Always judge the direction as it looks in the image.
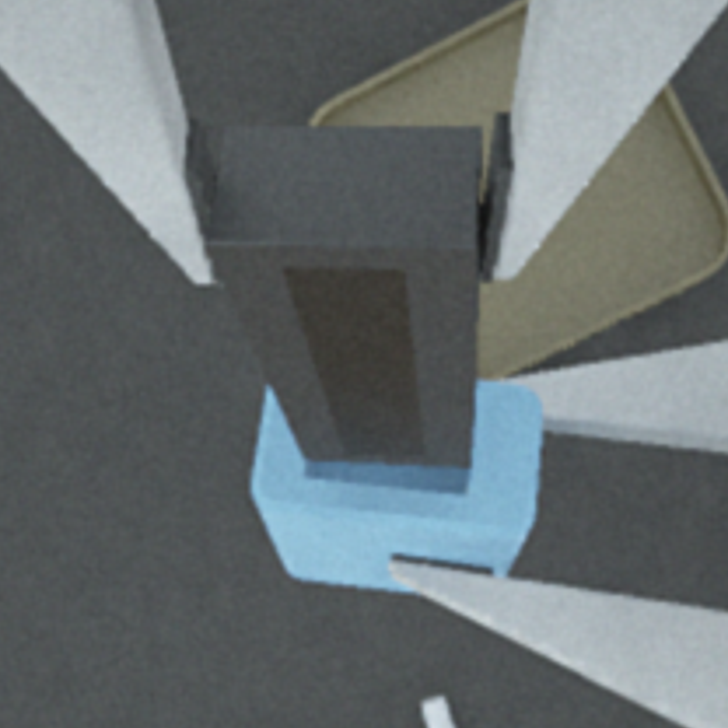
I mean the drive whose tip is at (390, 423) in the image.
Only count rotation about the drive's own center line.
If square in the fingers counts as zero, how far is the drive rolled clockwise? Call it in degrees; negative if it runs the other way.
5
